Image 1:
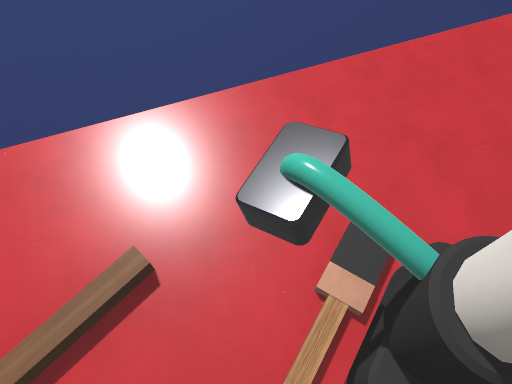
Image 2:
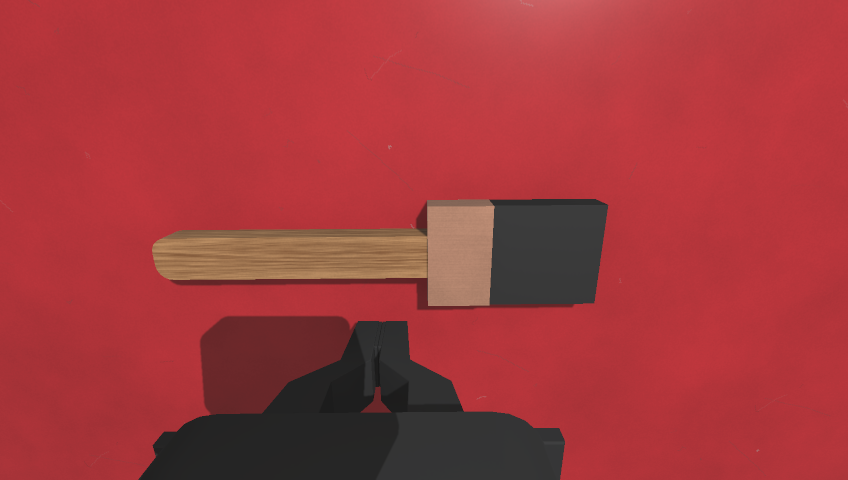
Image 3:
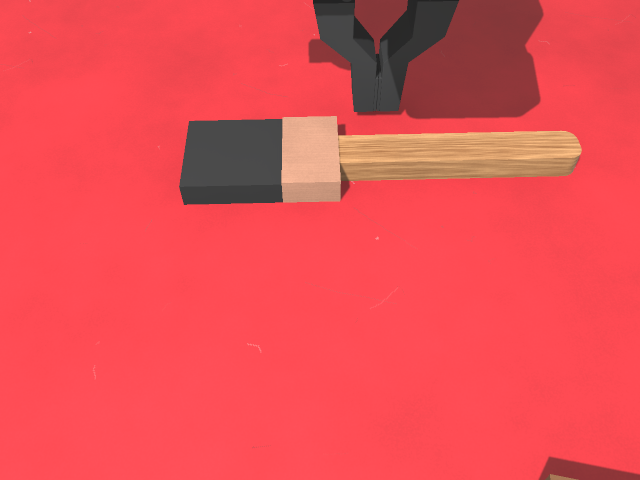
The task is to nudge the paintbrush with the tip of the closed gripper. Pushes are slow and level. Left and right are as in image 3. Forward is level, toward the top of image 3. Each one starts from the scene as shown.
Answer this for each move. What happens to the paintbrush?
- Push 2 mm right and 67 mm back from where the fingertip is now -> It slides, and turns clockwise by about 30° (seen from above).
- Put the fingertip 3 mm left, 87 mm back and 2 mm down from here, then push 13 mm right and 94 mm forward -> It slides, and turns counterclockwise by about 40° (seen from above).
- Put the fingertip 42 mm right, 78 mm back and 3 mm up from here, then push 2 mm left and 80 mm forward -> It slides, and turns counterclockwise by about 35° (seen from above).
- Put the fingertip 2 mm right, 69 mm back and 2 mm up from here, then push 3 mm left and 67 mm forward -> It slides, and turns counterclockwise by about 40° (seen from above).
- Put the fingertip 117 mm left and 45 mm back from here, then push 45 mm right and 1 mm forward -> It slides along with almost no turn.
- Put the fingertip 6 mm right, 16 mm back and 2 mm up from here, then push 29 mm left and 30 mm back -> It slides along with almost no turn.
